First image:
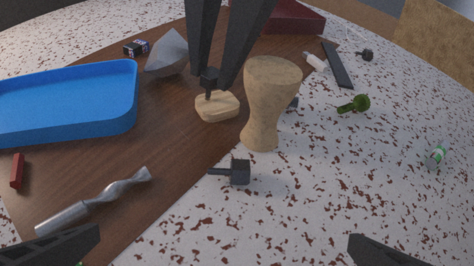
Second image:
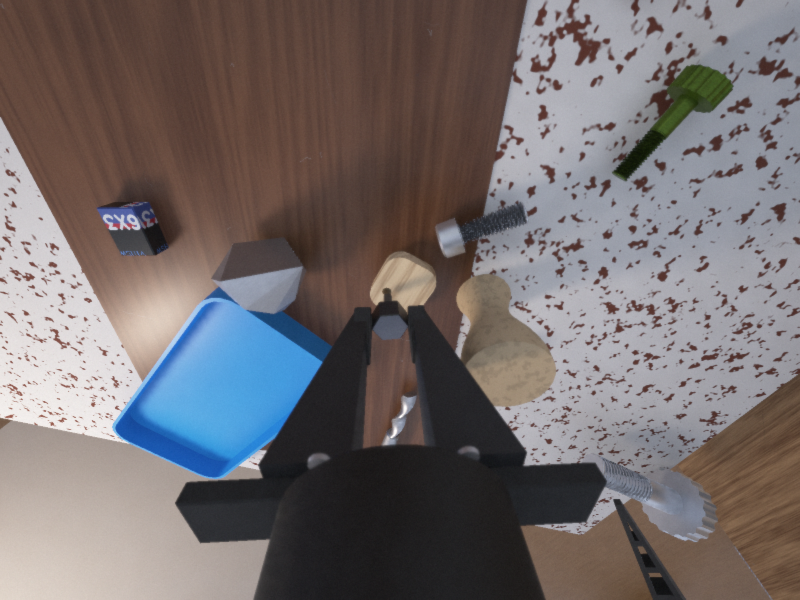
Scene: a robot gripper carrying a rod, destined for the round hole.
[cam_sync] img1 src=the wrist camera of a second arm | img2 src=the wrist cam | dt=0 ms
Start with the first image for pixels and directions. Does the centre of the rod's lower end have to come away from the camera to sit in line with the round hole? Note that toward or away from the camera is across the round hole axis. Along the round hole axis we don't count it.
yes
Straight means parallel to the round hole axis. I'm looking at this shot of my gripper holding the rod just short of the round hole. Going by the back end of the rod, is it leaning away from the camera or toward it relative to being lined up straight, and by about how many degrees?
Toward the camera, 8°
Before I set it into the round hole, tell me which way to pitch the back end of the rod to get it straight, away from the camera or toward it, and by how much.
Away from the camera by 8°
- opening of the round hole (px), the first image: [207, 98]
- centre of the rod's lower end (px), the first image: [207, 96]
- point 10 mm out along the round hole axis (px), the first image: [208, 89]
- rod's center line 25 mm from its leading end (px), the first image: [210, 75]
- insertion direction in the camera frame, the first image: [-0.09, 0.72, 0.69]
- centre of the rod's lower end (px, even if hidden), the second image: [387, 296]
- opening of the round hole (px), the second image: [386, 291]
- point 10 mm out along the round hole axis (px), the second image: [385, 300]
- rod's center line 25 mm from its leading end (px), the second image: [390, 323]
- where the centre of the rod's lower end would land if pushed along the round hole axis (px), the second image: [388, 293]
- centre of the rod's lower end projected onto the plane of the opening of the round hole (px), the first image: [207, 99]
